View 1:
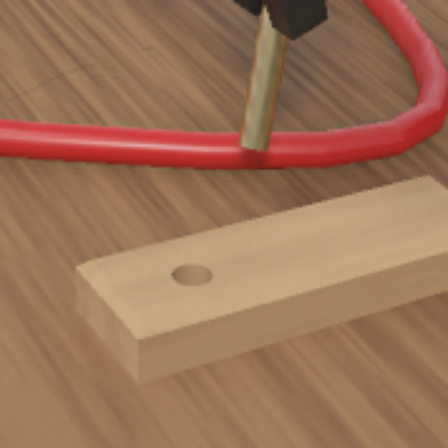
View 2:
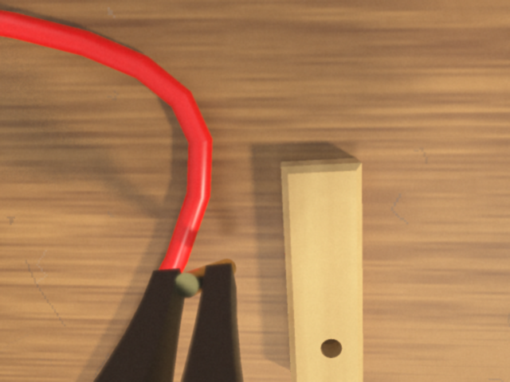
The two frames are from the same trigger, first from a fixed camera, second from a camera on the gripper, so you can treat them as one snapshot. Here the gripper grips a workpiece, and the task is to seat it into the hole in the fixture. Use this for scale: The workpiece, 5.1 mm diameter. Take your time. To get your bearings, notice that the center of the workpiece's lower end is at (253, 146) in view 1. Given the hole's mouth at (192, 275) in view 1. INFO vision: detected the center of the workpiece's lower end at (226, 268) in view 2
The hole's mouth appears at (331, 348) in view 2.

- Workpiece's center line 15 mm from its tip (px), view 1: (270, 53)
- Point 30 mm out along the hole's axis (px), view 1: (195, 79)
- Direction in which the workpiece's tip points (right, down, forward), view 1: [-0.21, 0.91, 0.36]
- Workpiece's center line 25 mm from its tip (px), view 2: (190, 283)
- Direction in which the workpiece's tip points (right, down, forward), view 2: [0.24, 0.04, 0.97]
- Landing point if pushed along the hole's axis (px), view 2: (227, 265)
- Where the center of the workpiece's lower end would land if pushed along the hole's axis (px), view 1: (252, 158)
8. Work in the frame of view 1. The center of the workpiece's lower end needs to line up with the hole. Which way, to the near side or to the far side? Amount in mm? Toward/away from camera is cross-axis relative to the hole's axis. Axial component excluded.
Near side, 35.9 mm
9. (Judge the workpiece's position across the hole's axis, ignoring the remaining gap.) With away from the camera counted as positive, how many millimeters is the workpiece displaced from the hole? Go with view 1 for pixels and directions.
35.9 mm
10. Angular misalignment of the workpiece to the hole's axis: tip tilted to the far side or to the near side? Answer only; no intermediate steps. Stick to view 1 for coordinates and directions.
Near side
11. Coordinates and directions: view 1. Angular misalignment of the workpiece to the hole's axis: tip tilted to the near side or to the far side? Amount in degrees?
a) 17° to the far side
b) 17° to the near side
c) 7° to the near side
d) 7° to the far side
b
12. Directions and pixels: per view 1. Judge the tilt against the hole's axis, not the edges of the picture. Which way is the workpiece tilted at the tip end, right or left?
Left
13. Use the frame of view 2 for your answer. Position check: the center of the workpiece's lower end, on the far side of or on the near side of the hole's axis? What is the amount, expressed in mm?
Near side, 24.7 mm
